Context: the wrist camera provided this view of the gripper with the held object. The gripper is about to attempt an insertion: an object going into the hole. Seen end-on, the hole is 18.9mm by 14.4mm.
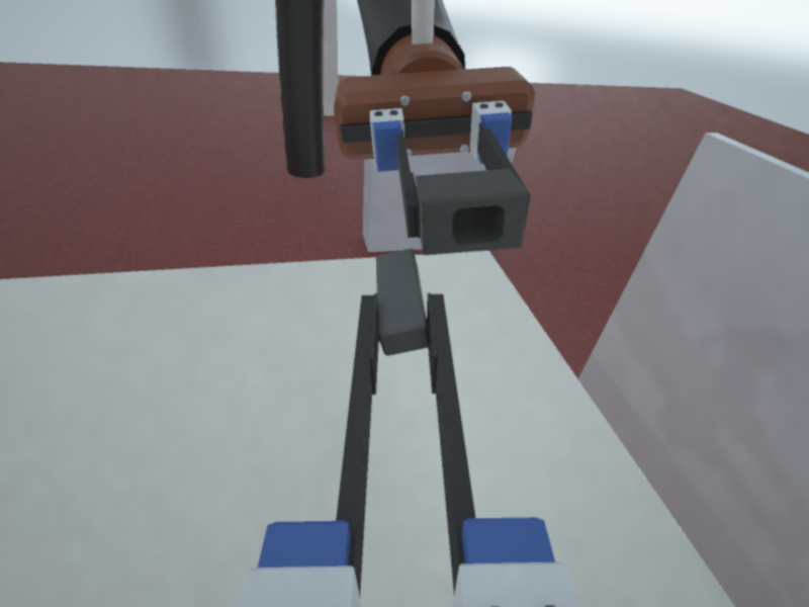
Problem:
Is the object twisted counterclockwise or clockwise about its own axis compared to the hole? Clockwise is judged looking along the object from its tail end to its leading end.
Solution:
counterclockwise

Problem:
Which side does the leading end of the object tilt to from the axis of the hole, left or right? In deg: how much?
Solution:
right, 0.5°

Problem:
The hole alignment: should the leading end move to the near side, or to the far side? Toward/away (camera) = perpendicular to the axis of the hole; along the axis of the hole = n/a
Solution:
near side

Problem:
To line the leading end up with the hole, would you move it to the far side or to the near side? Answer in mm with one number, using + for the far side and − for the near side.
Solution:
-5.0

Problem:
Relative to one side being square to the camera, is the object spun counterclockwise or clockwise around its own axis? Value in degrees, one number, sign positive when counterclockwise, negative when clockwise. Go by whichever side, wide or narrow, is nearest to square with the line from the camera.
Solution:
8.4

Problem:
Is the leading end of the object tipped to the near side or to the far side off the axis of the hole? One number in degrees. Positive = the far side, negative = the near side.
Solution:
-2.4

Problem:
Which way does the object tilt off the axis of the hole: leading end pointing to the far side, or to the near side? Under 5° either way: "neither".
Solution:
neither

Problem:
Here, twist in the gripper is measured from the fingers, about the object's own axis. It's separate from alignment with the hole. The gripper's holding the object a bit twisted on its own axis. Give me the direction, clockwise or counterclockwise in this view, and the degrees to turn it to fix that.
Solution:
Clockwise, 11.9°

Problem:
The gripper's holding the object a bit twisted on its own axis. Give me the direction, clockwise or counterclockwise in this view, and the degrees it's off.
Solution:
Counterclockwise, 11.9°

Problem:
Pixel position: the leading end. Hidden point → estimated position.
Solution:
(397, 261)

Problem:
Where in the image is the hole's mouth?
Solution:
(478, 225)

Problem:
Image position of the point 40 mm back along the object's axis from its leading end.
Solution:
(403, 331)

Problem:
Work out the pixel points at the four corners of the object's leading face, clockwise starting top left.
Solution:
(378, 256), (411, 249), (415, 267), (383, 274)

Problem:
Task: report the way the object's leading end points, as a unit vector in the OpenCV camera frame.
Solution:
[-0.06, -0.61, 0.79]

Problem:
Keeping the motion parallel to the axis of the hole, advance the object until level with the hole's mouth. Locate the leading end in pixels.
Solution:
(397, 261)

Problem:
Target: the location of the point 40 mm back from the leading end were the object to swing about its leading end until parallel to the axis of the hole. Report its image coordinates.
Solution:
(403, 327)
